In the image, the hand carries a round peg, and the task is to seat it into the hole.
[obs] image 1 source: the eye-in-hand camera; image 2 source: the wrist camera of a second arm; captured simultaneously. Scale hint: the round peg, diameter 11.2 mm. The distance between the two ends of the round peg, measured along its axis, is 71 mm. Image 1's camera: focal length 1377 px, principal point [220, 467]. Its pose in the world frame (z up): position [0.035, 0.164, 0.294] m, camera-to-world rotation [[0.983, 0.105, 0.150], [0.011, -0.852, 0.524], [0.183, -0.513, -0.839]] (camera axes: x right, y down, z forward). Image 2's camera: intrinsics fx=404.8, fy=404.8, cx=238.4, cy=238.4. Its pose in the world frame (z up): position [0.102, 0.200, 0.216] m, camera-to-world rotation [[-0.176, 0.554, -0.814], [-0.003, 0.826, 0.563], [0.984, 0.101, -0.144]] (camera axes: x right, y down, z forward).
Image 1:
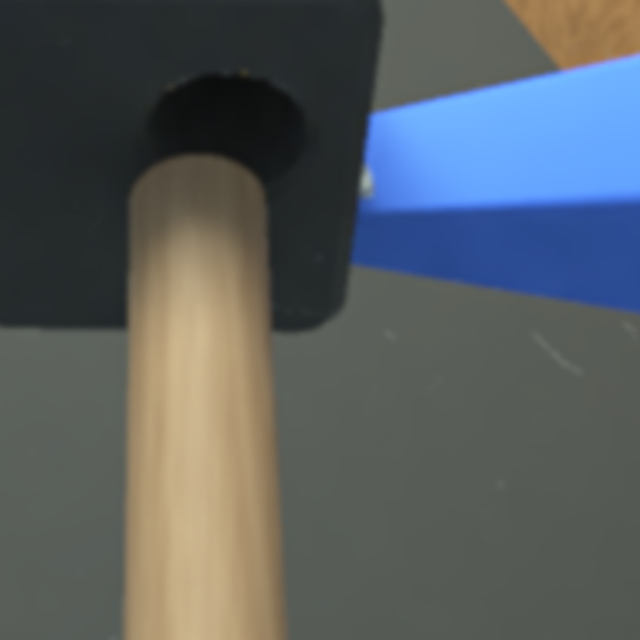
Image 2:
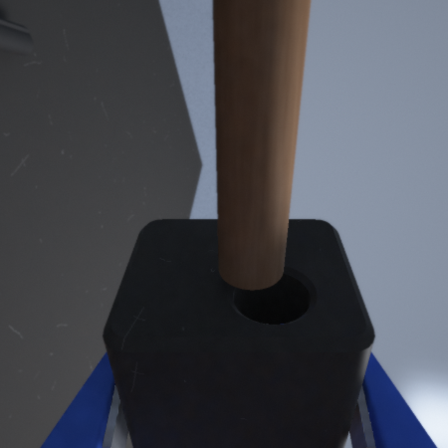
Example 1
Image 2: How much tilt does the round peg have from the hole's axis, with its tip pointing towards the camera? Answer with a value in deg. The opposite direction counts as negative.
-2

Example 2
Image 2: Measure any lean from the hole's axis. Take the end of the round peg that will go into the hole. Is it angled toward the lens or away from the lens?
Away from the lens

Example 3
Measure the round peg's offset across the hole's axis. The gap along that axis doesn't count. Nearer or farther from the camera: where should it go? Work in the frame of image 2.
nearer

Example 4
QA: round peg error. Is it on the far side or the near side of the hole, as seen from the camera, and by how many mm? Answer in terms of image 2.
Far side, 2.1 mm
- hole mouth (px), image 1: [226, 143]
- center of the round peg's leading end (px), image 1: [197, 203]
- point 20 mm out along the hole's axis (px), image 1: [224, 339]
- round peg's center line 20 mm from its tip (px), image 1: [201, 401]
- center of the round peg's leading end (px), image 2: [251, 267]
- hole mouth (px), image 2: [271, 291]
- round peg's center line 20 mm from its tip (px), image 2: [255, 160]
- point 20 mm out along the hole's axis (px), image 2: [278, 187]
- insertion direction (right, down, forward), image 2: [0.00, 0.83, 0.56]
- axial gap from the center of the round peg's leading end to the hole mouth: 3.4 mm
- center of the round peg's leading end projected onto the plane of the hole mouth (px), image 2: [250, 282]
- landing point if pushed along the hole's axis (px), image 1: [198, 173]

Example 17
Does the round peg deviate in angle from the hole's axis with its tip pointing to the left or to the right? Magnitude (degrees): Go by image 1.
2° left

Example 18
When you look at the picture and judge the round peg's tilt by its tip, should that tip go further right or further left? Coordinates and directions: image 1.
The tip should go further right.
